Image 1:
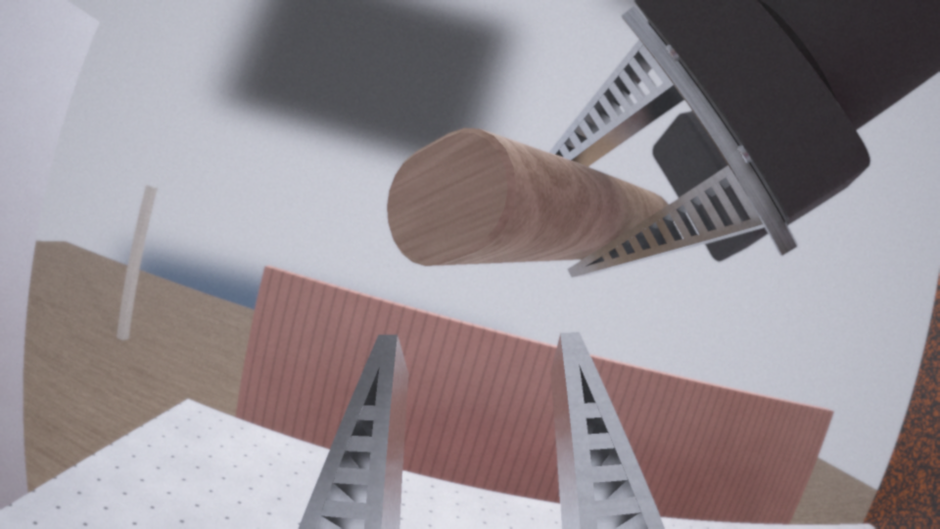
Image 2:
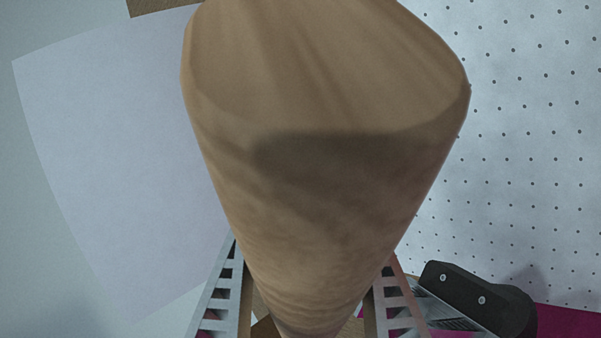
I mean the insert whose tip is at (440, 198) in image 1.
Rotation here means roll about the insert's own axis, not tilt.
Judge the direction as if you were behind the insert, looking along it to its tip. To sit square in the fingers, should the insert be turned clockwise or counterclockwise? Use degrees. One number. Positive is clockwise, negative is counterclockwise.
15
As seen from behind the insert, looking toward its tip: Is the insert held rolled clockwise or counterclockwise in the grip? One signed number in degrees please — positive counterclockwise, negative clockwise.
15
